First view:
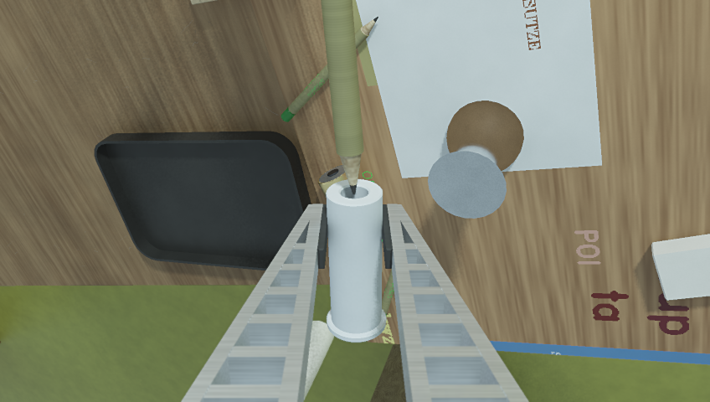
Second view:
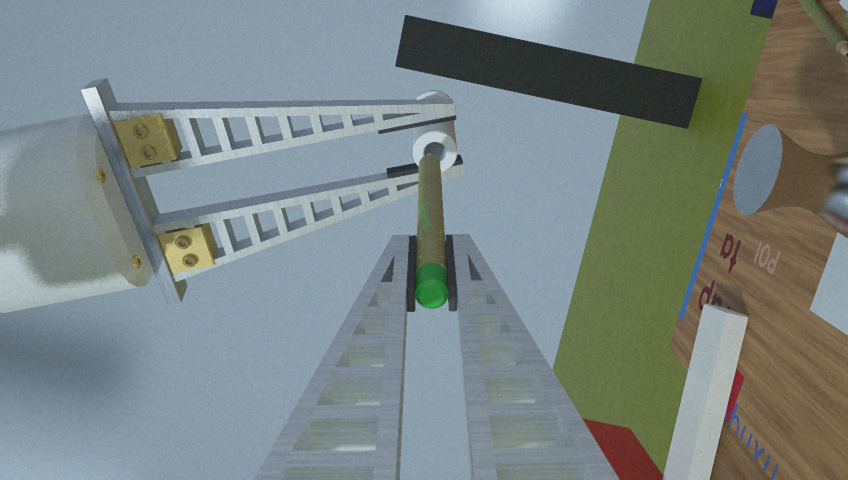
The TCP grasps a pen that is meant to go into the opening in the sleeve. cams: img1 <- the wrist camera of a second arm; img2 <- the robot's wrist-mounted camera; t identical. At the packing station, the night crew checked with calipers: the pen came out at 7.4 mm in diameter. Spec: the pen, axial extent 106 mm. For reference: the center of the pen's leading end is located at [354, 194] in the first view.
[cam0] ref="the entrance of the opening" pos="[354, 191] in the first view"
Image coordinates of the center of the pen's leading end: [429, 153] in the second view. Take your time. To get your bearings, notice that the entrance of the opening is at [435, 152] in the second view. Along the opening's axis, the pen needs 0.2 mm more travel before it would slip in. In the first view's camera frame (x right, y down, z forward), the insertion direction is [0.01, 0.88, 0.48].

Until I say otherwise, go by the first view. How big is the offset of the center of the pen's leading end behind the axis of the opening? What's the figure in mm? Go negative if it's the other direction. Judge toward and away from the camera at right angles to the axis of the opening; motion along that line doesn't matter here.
-2
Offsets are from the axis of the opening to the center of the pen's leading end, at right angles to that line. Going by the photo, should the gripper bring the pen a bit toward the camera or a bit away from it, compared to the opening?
A bit away from the camera, 2 mm.
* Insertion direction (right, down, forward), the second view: [0.00, -0.47, 0.88]
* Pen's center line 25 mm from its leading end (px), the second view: [429, 176]
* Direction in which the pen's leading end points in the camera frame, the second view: [0.00, -0.41, 0.91]
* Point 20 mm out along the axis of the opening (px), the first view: [353, 124]
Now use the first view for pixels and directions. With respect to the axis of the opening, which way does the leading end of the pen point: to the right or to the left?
Right
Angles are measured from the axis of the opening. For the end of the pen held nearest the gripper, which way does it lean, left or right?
left
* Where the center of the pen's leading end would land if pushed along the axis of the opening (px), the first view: [354, 194]
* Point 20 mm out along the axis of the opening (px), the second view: [436, 174]
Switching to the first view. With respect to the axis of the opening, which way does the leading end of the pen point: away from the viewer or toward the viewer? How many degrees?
0°
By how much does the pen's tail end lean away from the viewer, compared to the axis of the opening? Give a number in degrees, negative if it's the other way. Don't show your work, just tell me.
0
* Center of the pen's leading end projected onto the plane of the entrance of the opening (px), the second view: [429, 153]
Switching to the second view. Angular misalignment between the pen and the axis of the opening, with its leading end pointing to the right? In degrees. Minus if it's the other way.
0
